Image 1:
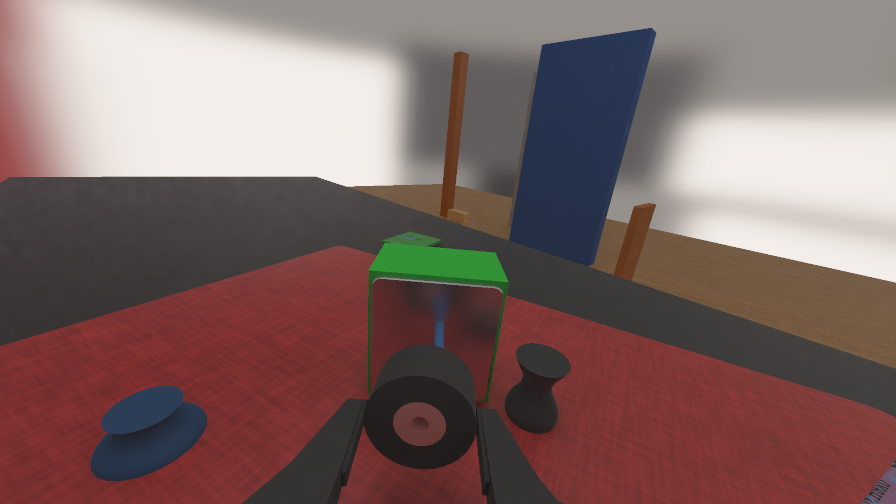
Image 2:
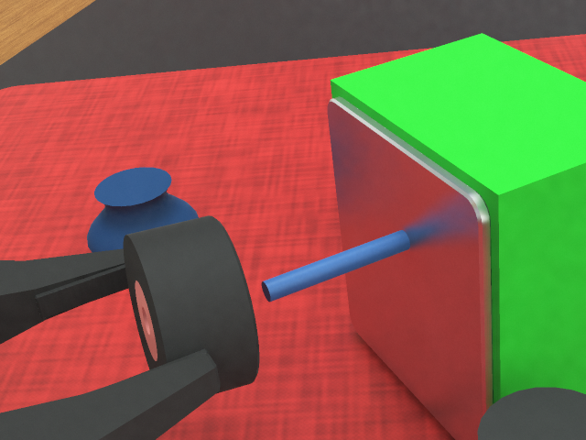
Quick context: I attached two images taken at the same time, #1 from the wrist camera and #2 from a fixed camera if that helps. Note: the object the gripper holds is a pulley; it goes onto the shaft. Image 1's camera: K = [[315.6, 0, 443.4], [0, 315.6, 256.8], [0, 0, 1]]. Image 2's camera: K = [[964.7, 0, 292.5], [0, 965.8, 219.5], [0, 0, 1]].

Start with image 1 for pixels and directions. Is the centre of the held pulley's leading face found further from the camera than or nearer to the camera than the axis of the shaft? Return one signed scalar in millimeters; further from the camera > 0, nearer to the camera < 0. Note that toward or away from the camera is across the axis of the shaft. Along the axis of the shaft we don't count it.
2
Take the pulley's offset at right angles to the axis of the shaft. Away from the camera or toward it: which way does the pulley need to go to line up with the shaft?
toward
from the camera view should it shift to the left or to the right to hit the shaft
to the right
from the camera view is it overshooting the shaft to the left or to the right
to the left
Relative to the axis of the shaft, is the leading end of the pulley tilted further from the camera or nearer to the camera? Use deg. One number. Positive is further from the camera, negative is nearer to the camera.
4
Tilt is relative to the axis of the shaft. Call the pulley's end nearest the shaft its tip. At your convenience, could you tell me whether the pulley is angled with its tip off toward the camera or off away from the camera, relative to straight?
Away
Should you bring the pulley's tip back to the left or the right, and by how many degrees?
The left, 4°
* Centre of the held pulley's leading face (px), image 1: (426, 386)
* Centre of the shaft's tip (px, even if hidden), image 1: (438, 372)
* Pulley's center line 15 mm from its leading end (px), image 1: (421, 412)
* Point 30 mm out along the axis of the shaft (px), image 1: (436, 430)
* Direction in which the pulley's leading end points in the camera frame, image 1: [0.07, -0.27, 0.96]
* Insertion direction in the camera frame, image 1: [0.00, -0.34, 0.94]
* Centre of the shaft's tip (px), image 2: (266, 291)
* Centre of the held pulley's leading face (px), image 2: (231, 298)
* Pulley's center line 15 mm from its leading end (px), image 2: (170, 314)
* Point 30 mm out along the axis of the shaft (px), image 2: (145, 337)
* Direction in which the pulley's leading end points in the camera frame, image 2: [0.93, -0.22, 0.29]
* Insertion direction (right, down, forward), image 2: [0.90, -0.32, 0.31]
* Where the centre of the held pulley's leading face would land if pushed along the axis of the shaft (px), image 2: (259, 288)
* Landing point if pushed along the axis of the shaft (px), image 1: (427, 374)
